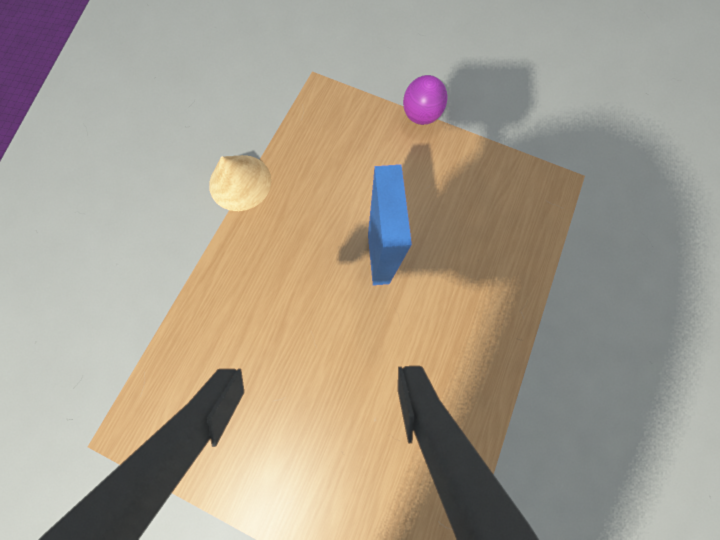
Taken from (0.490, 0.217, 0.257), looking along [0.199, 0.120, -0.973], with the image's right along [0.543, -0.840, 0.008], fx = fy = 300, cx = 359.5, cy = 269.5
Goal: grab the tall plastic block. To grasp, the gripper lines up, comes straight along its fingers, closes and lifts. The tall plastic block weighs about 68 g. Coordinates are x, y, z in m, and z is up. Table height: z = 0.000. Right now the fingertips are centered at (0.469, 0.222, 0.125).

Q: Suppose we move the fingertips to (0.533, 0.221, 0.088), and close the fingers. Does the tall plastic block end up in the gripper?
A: No

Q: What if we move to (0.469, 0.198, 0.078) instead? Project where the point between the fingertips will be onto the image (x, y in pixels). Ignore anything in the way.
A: (366, 393)

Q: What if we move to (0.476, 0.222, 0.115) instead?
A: (331, 363)

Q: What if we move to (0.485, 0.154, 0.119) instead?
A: (477, 436)

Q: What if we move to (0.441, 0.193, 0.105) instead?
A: (342, 465)

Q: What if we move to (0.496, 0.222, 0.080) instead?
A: (356, 327)

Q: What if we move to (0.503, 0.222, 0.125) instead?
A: (364, 311)

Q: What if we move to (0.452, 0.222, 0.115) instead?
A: (301, 410)

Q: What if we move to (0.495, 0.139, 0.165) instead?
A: (611, 488)
